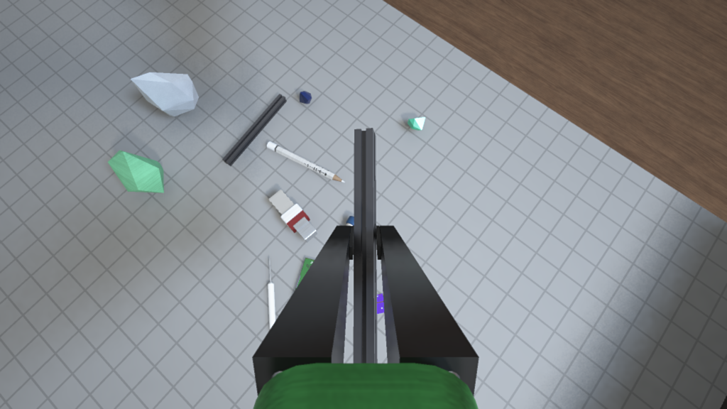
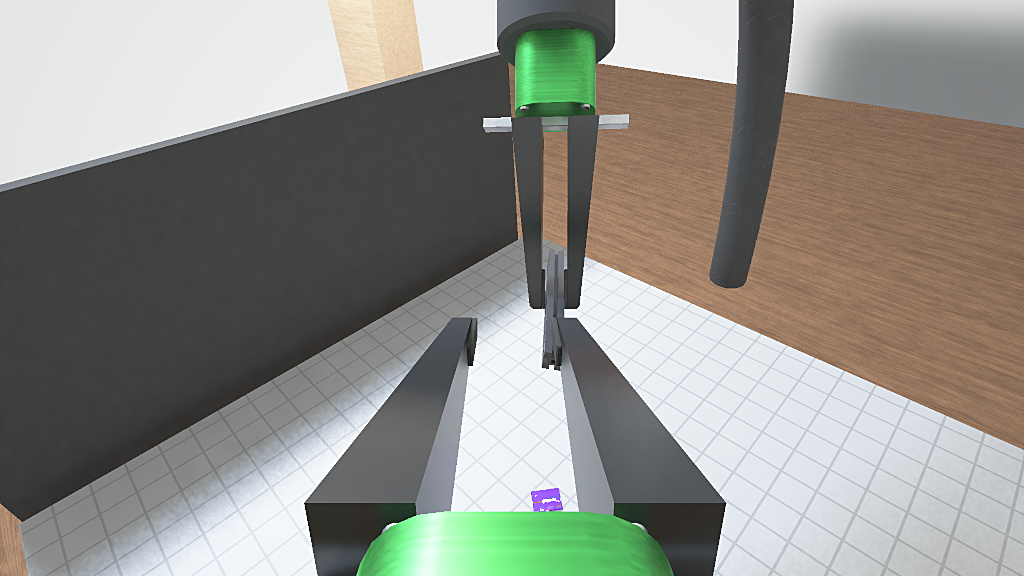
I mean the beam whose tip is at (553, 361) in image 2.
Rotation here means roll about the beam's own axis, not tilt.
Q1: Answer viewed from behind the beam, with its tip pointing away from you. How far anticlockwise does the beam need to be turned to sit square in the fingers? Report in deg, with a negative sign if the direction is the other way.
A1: -10
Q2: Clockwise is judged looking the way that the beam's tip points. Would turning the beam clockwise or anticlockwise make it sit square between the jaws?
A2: clockwise
